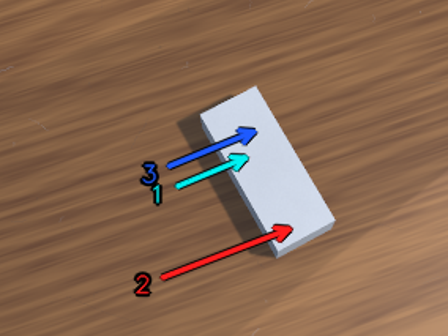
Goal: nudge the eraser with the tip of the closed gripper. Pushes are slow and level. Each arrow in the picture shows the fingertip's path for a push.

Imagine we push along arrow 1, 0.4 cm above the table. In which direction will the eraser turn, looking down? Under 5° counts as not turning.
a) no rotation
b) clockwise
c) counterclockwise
b
